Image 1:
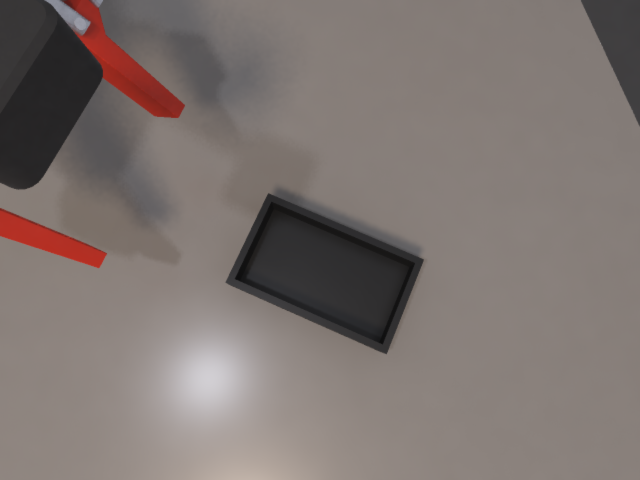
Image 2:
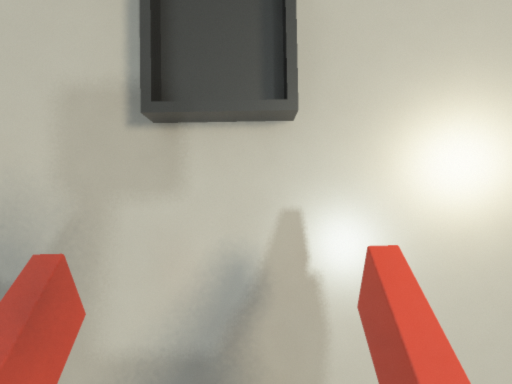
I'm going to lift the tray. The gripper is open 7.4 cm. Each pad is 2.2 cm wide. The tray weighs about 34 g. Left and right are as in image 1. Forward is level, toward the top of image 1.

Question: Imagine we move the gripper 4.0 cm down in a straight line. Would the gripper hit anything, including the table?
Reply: No
